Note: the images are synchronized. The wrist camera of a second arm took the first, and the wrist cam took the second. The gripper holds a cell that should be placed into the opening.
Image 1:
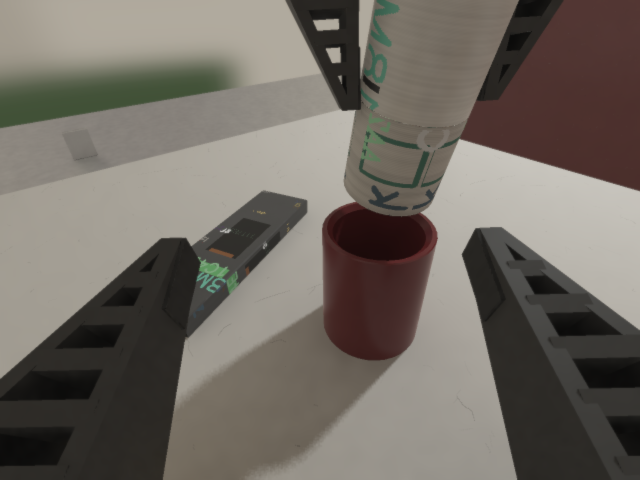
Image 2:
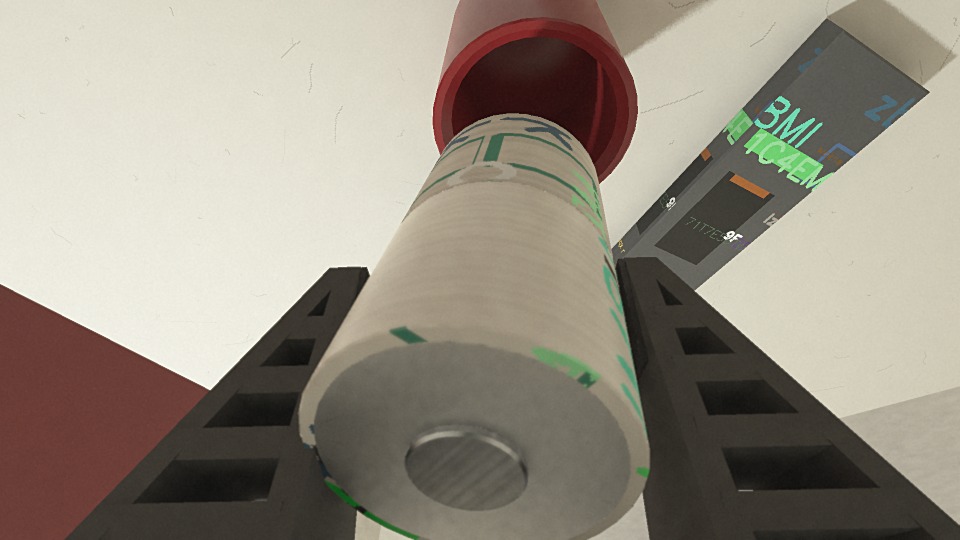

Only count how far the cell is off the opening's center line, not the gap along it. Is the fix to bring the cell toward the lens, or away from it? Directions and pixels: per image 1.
Toward the lens, 9 mm.
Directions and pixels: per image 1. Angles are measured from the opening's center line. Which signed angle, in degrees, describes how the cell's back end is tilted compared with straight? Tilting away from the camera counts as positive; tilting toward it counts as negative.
-9.2°
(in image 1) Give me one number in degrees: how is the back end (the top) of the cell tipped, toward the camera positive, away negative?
+9.2°
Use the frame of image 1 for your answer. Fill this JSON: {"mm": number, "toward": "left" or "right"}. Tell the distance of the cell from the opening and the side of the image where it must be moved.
{"mm": 2, "toward": "left"}
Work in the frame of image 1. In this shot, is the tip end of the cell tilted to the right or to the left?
It's tilted to the left.
